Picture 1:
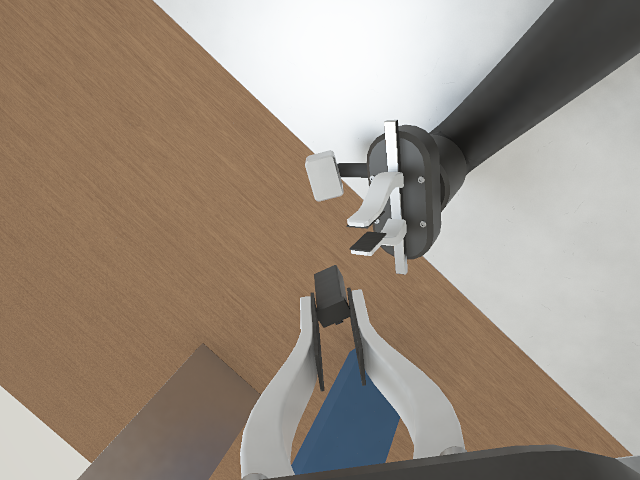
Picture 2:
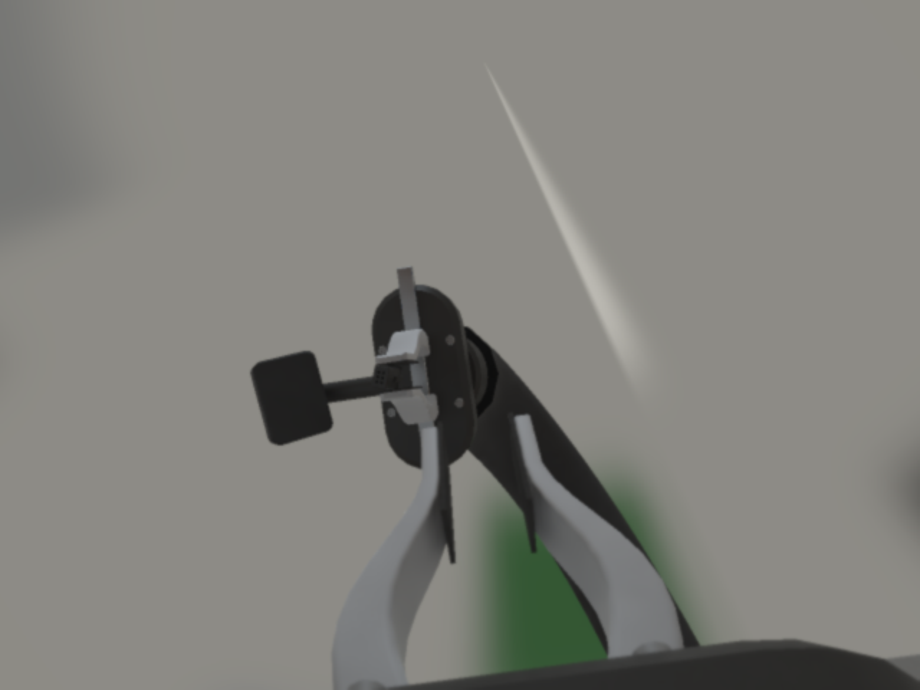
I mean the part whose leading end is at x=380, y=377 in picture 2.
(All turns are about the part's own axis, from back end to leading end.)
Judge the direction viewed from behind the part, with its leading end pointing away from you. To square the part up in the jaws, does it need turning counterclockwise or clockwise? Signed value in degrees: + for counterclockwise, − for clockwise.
-19

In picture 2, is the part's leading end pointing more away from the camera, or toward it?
Toward

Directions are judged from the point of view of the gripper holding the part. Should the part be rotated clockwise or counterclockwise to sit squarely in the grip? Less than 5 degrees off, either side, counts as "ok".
Clockwise

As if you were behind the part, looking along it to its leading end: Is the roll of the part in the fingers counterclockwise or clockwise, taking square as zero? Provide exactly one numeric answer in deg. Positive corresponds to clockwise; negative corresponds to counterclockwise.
-19
